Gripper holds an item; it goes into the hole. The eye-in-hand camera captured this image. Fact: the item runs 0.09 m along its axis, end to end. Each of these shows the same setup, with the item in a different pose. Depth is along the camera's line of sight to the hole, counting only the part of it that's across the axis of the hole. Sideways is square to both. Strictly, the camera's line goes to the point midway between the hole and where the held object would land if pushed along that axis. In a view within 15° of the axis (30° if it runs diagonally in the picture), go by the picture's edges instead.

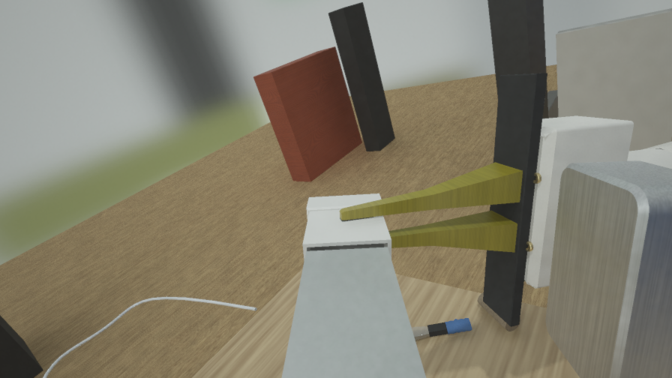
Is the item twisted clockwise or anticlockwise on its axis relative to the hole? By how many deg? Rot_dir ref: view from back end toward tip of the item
0°
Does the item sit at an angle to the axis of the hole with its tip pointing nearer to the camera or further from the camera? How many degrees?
0°
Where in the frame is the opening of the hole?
(347, 253)

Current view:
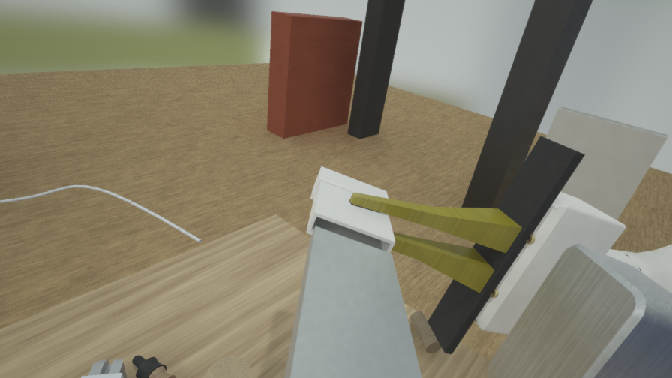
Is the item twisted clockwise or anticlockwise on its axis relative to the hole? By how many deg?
0°
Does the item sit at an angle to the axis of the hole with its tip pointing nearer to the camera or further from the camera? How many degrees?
0°
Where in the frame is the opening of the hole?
(350, 237)

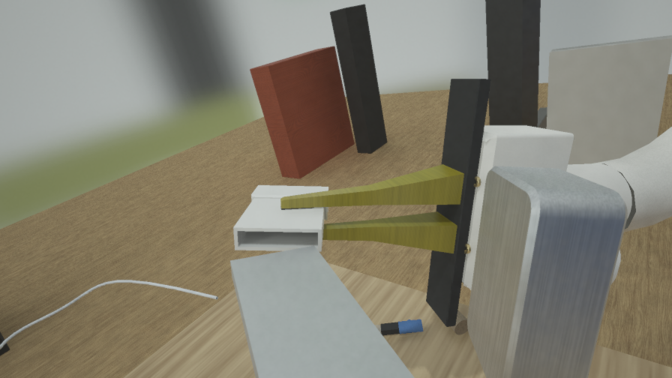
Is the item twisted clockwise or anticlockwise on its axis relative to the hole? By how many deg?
2° anticlockwise
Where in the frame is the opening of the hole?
(277, 239)

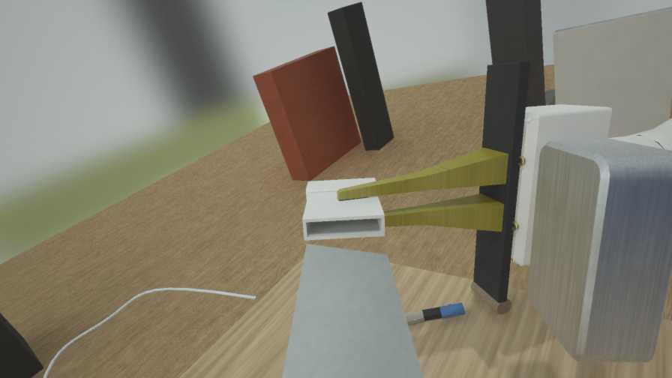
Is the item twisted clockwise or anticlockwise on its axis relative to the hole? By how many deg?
12° clockwise
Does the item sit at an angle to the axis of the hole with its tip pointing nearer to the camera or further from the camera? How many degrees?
0°
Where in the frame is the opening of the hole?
(343, 227)

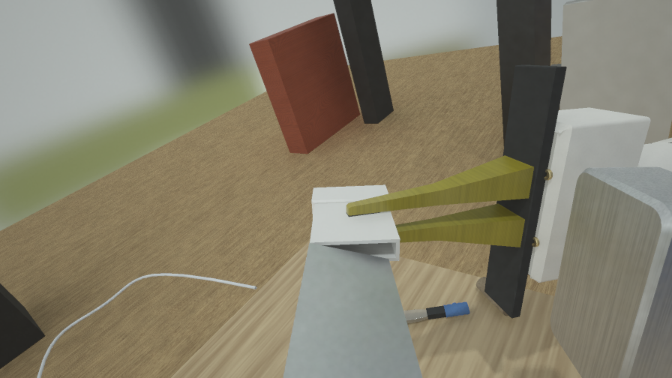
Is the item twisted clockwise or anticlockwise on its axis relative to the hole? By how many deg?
15° clockwise
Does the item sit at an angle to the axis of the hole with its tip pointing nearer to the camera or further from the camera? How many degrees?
5° further
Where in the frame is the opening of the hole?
(355, 251)

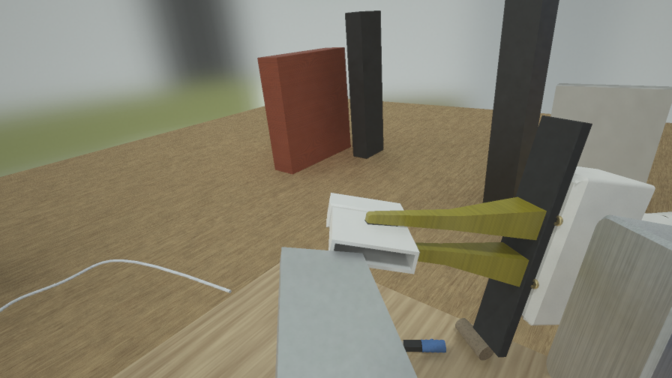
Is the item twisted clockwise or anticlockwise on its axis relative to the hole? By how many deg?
1° anticlockwise
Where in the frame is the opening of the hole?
(373, 257)

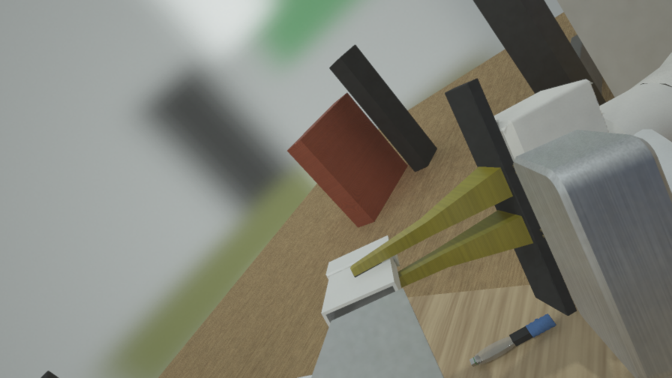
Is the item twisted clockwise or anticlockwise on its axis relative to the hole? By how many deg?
1° clockwise
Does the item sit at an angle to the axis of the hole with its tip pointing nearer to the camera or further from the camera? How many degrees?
15° further
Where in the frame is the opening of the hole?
(362, 307)

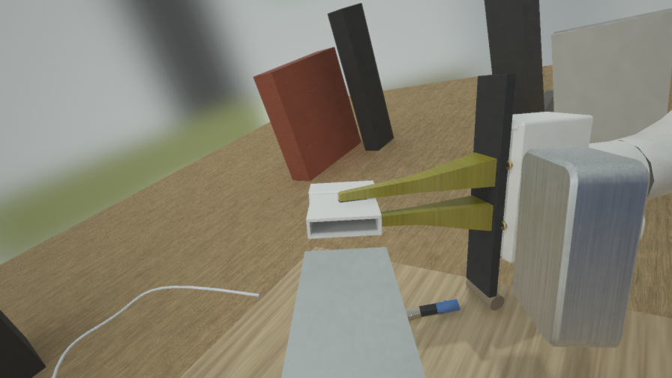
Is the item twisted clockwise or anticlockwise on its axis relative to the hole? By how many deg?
0°
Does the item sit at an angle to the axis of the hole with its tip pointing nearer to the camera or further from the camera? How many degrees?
0°
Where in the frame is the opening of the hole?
(344, 227)
